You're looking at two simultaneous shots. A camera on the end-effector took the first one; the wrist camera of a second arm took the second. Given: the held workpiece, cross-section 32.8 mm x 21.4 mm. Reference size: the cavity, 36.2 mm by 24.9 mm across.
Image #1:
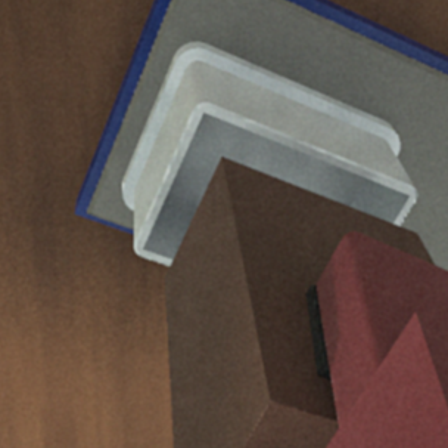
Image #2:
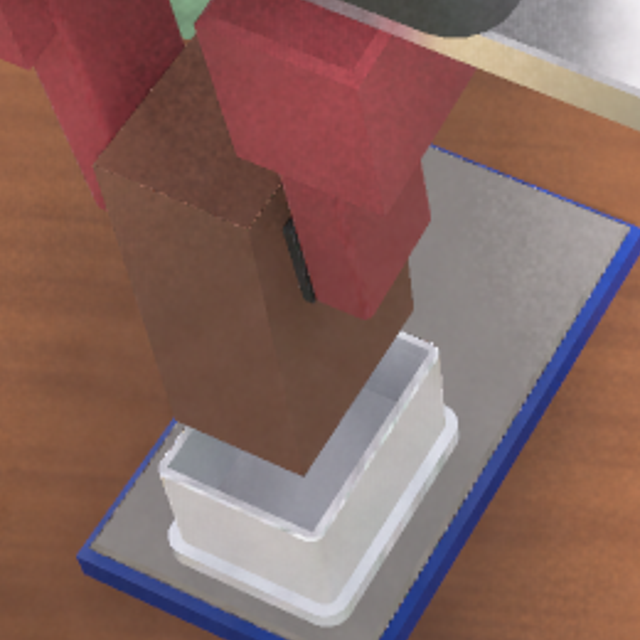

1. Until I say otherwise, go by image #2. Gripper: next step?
It's lined up and straight, so guide it straight in.

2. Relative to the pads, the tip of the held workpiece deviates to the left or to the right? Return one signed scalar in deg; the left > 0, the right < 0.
0

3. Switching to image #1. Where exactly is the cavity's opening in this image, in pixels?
(276, 222)

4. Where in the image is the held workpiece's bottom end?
(290, 255)

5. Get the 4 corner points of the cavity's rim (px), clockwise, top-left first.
(203, 112), (410, 195), (337, 316), (142, 249)

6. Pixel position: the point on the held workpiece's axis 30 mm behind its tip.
(326, 375)

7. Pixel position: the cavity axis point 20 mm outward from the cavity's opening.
(294, 288)

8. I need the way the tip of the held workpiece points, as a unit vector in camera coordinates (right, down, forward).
[-0.10, -0.56, 0.82]

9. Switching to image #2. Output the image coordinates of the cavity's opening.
(300, 408)

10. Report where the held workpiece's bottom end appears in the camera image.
(296, 364)

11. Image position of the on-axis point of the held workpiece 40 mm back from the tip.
(257, 181)

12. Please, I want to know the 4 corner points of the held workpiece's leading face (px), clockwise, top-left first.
(289, 258), (414, 310), (304, 477), (175, 420)

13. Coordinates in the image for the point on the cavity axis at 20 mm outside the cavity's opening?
(284, 327)

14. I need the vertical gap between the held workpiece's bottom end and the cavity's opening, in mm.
10 mm

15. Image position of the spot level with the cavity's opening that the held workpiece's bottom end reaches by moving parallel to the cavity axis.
(304, 402)

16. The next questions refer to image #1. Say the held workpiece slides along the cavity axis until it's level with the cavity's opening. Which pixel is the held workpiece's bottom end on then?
(282, 224)

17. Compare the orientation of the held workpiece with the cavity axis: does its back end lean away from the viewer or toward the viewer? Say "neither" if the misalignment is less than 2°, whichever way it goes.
neither
